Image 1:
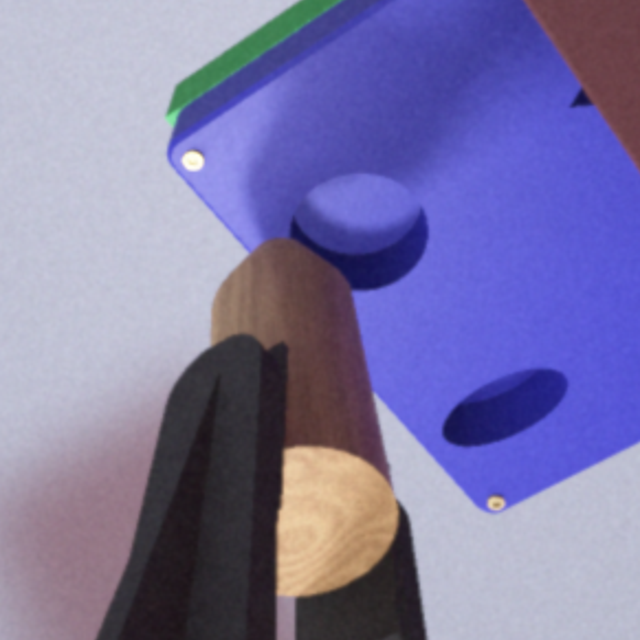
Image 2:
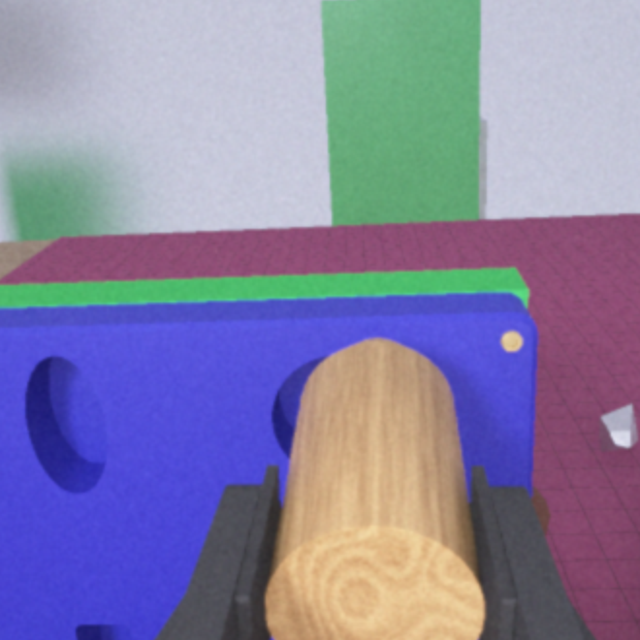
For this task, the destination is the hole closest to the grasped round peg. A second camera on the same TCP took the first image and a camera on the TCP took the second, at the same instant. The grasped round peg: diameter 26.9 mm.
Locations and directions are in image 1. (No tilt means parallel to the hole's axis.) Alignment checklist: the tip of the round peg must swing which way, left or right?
right

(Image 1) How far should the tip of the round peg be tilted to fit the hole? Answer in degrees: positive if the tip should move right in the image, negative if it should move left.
+5°

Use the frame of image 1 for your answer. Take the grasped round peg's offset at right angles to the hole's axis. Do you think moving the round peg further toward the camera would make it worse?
No

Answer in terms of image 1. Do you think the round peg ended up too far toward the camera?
No

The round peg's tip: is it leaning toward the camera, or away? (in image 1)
away

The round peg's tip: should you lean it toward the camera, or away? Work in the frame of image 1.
toward

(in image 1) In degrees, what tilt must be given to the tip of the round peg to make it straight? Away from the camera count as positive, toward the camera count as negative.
-3°

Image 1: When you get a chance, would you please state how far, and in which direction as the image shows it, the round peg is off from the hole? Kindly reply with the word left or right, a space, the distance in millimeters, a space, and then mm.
left 16.5 mm

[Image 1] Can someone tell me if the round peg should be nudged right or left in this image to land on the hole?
It should be nudged right.
